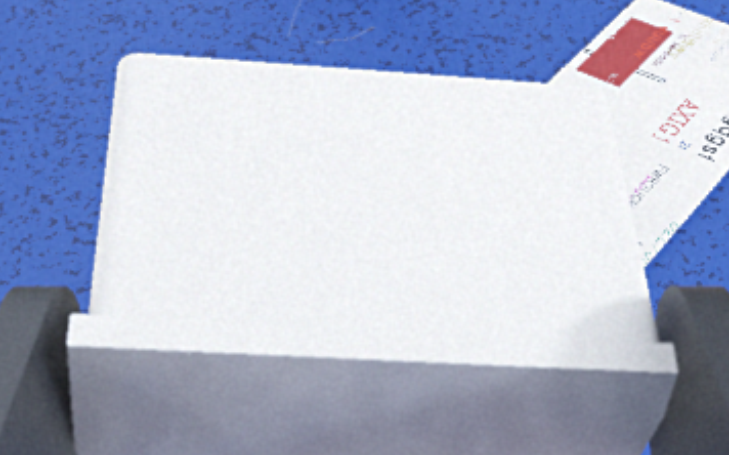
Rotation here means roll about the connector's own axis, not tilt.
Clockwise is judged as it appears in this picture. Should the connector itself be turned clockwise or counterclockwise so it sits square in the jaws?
Counterclockwise

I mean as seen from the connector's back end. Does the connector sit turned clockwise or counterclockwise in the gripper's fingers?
Clockwise
